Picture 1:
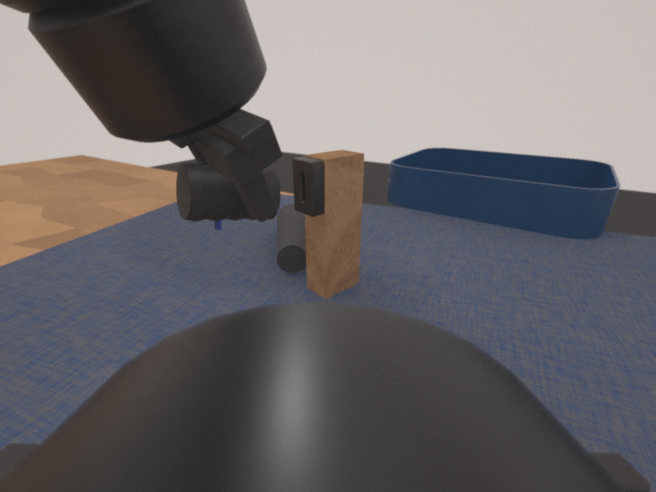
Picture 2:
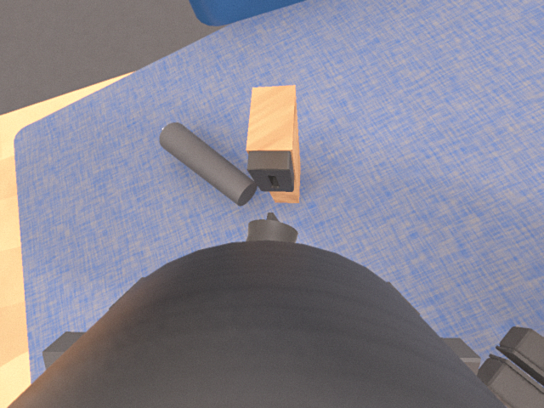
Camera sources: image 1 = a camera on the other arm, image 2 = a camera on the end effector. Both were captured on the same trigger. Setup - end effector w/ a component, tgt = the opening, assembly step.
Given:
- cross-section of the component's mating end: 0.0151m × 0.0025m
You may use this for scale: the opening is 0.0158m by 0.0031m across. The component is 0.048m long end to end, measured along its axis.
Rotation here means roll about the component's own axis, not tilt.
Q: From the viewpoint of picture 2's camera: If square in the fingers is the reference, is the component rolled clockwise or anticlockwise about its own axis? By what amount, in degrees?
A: 18° anticlockwise

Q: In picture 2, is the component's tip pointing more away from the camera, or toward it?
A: away

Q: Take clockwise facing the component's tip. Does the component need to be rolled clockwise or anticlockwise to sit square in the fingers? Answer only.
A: anticlockwise

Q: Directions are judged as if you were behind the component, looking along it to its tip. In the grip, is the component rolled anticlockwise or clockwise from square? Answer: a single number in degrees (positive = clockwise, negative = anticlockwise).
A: -18
